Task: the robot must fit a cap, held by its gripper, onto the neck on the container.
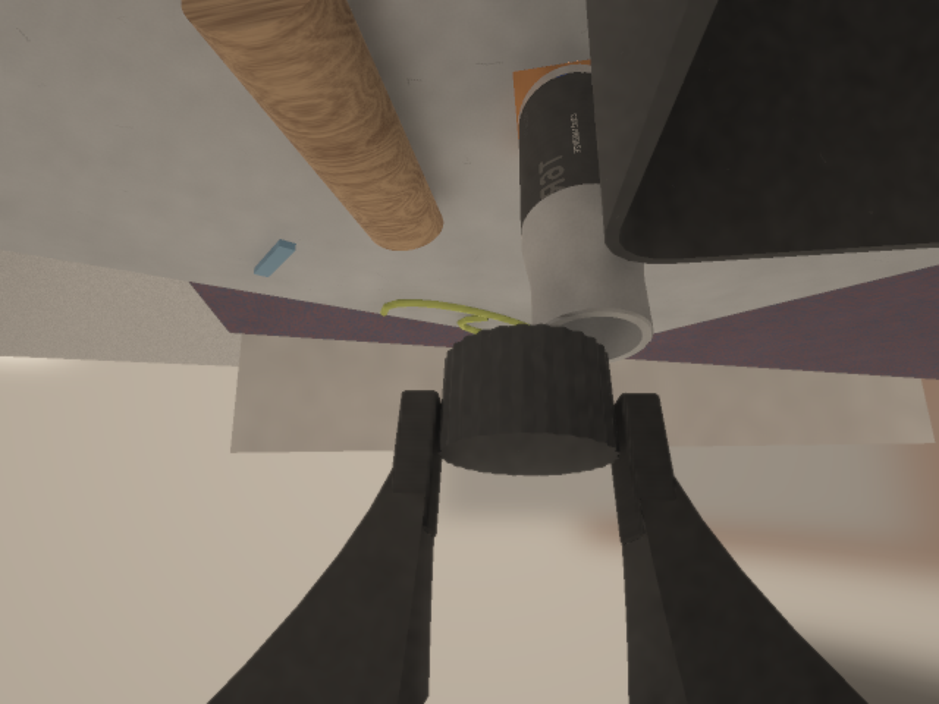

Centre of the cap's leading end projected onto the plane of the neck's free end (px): [523, 327]
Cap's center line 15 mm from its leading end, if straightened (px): [526, 429]
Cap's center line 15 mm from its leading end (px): [526, 429]
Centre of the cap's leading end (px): [524, 364]
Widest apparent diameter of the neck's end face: 116 px
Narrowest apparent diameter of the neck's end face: 53 px
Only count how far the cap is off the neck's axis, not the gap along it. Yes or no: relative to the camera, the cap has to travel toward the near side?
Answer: No
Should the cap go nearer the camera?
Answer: No
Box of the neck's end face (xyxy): [535, 311, 651, 365]
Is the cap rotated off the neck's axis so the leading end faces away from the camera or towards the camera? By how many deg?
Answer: 0°
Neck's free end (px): [591, 341]
